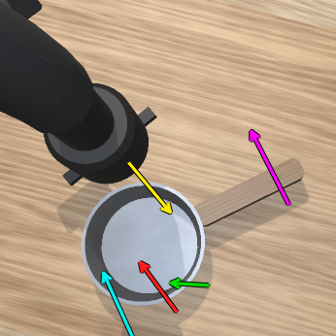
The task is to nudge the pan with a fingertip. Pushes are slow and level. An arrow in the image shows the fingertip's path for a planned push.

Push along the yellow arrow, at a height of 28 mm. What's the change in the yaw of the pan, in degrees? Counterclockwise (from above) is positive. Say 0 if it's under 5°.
-20
